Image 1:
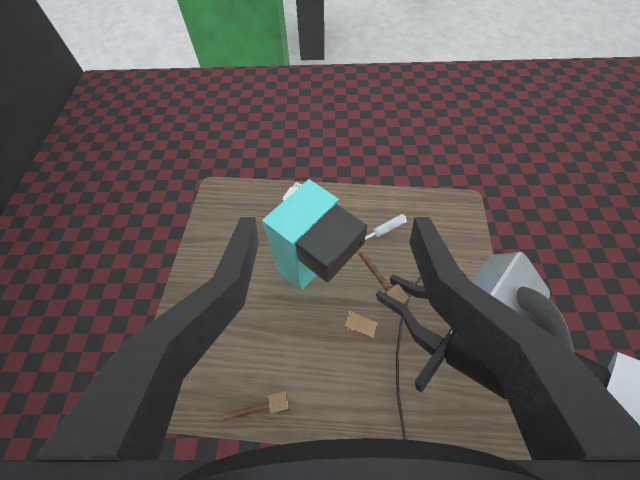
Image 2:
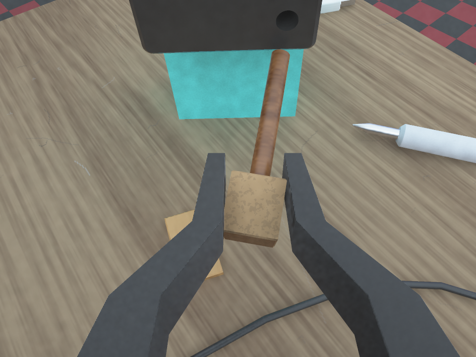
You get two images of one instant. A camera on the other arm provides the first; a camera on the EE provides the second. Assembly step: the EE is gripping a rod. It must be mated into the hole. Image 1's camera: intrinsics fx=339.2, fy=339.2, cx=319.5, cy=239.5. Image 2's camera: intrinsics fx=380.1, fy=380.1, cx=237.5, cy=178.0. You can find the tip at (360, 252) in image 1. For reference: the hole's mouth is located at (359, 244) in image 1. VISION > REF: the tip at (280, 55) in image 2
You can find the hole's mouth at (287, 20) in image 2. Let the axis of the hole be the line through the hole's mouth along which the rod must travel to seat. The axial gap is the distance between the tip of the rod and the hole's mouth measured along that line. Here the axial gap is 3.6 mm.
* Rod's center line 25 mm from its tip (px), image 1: (375, 272)
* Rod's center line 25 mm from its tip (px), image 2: (269, 119)
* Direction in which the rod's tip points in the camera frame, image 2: [0.18, -0.94, 0.28]
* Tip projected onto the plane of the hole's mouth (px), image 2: (280, 48)
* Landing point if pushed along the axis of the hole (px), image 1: (358, 250)
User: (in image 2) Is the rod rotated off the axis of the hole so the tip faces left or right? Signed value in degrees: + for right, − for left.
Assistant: 13
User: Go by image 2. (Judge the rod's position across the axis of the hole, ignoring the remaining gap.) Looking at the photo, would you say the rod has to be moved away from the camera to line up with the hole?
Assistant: No
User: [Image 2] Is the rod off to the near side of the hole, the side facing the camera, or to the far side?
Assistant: far
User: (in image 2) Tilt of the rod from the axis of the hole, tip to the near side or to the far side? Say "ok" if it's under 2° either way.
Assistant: Near side
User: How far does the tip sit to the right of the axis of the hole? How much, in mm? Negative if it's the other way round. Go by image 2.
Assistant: -3.4
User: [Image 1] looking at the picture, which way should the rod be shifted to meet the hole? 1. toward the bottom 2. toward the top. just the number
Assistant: 2
